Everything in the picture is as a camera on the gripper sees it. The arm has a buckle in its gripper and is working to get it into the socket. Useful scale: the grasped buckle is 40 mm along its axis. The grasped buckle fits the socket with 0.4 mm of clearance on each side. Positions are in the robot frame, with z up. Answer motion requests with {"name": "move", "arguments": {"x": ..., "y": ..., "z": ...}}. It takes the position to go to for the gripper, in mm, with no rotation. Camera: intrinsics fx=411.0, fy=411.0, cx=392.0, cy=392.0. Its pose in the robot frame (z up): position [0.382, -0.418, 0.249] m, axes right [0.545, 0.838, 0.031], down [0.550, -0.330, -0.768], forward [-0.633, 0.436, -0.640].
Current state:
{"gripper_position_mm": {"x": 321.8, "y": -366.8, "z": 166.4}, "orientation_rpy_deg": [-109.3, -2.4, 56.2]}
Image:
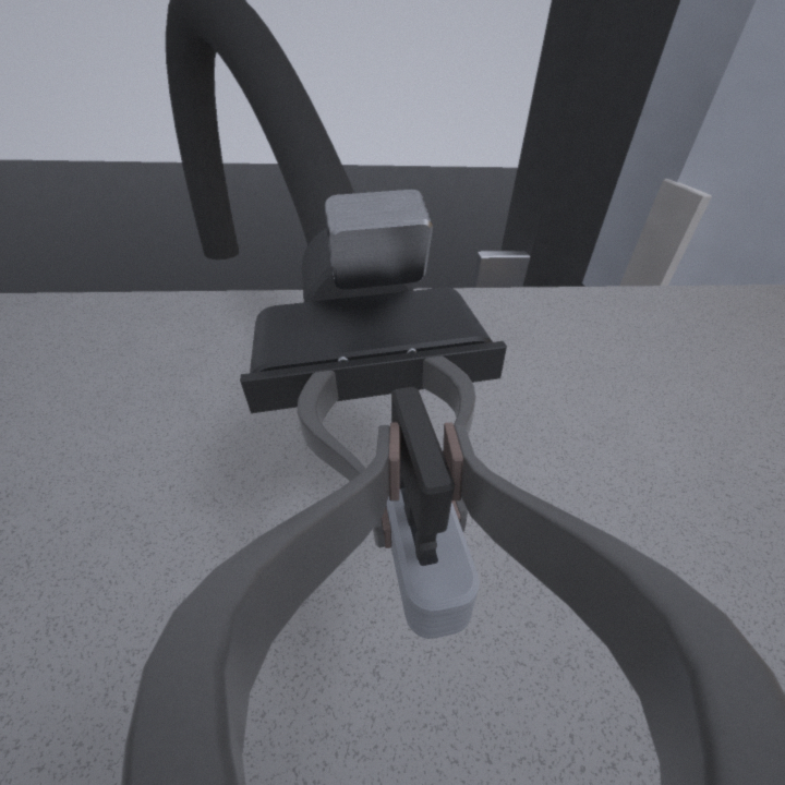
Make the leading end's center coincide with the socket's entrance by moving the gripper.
{"name": "move", "arguments": {"x": 321.9, "y": -365.9, "z": 165.8}}

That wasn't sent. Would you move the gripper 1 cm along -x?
{"name": "move", "arguments": {"x": 311.8, "y": -366.8, "z": 166.4}}
